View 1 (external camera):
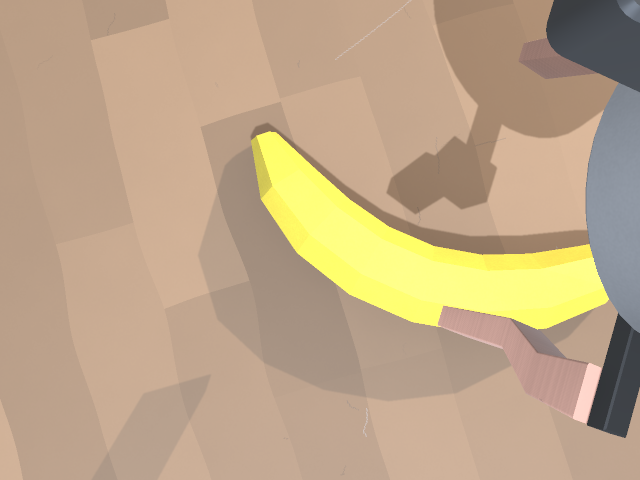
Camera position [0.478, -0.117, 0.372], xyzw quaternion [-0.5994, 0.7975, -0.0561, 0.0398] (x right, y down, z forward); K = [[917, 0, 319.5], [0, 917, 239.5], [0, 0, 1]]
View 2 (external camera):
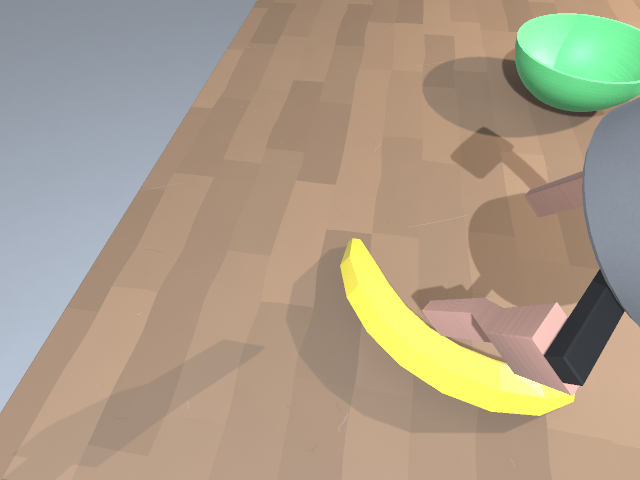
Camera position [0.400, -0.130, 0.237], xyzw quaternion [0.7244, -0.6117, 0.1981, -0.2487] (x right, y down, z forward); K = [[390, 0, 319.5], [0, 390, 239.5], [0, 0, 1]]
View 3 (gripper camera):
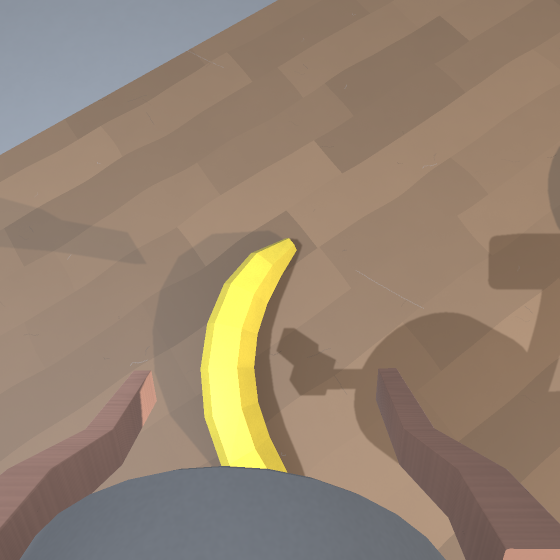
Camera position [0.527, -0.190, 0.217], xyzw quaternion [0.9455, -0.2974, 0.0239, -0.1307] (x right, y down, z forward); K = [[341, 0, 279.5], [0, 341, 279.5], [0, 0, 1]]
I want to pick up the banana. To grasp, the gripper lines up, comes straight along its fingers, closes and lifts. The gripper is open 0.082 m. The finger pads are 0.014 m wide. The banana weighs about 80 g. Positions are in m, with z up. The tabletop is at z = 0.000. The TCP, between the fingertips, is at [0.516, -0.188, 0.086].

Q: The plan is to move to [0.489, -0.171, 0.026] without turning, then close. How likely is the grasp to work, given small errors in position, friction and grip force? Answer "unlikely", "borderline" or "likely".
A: borderline

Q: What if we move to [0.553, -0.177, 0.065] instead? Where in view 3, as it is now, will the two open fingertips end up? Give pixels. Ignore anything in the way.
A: [231, 315] and [415, 313]

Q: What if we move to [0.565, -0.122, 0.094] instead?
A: [171, 179] and [371, 174]
